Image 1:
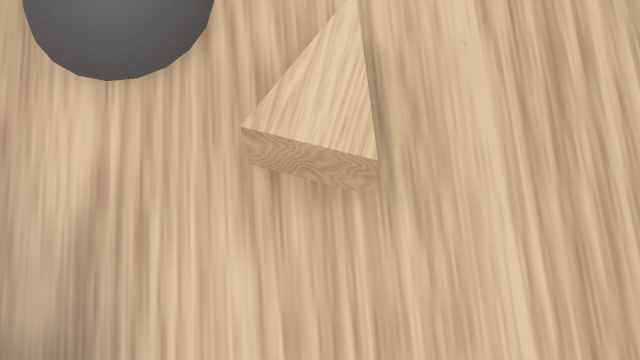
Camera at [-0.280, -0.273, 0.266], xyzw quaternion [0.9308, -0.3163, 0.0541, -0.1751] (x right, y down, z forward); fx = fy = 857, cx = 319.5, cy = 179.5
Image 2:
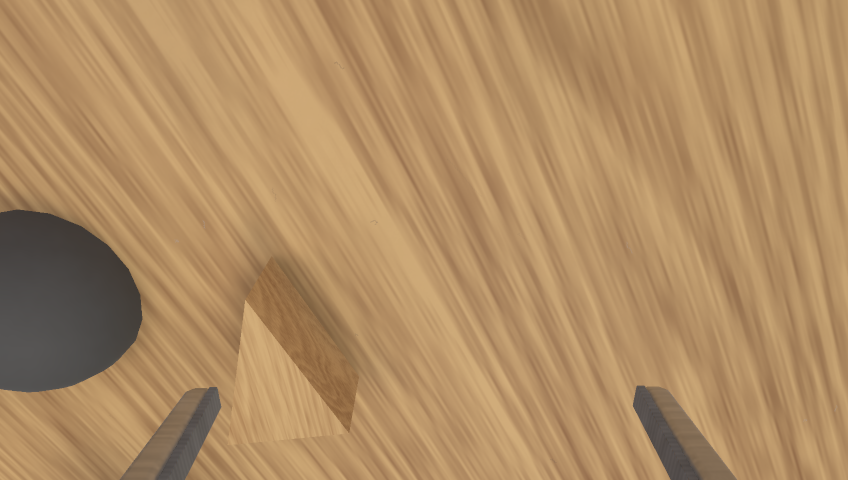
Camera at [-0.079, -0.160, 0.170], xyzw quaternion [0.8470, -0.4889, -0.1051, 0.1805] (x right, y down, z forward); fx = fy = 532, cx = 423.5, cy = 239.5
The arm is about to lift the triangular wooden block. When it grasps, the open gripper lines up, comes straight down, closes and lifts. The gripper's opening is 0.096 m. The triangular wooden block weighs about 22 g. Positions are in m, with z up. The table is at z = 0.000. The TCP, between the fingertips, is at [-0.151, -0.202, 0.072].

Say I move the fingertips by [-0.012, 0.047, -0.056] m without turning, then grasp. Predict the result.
The fingers miss it, and close on air.
